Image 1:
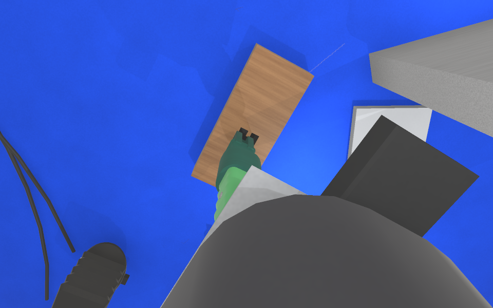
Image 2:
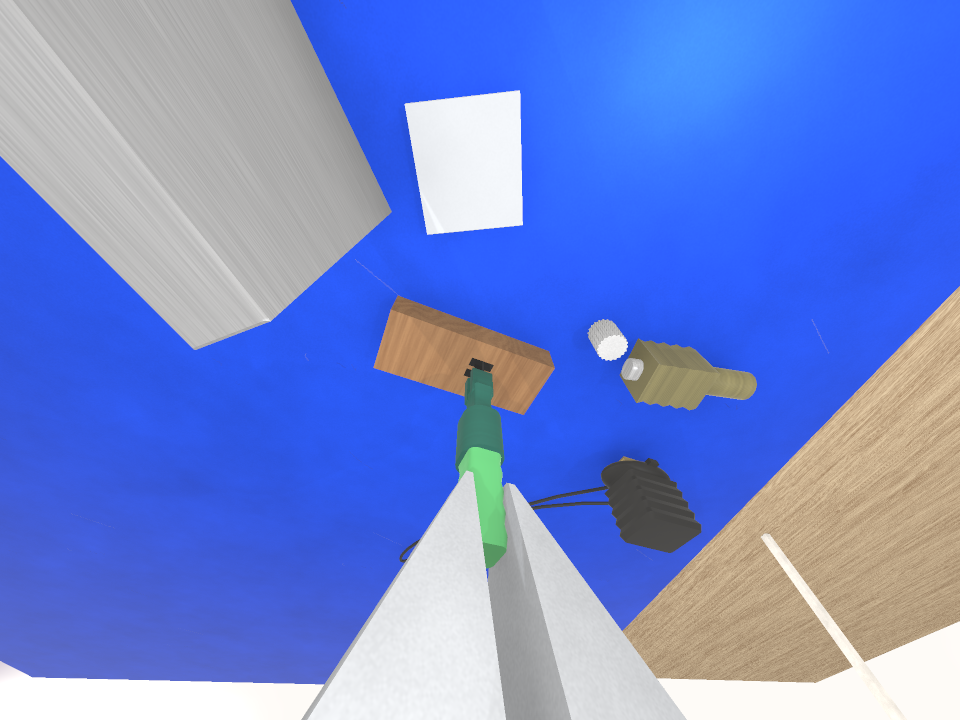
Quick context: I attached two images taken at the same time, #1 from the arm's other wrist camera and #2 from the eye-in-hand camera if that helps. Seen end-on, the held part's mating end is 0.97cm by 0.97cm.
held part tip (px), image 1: (241, 141)
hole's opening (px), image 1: (245, 140)
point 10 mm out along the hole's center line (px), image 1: (245, 147)
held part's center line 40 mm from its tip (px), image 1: (239, 174)
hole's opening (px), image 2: (478, 370)
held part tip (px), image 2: (478, 377)
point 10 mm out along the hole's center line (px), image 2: (478, 383)
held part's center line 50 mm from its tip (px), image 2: (479, 463)
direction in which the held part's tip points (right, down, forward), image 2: [-0.01, -0.55, 0.83]
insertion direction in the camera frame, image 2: [-0.01, -0.56, 0.83]
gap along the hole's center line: 3.0 mm
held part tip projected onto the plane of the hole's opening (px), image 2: (478, 374)
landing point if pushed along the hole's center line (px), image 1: (241, 140)
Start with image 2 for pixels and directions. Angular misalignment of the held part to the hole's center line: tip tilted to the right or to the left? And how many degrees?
0 deg
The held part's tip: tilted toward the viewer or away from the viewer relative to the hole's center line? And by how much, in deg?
0 deg
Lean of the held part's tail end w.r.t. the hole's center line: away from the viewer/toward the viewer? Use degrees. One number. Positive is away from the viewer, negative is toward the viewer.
0
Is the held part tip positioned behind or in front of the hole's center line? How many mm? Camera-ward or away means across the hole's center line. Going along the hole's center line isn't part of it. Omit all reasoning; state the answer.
behind, 2.3 mm
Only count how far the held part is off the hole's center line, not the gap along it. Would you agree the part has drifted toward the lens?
No
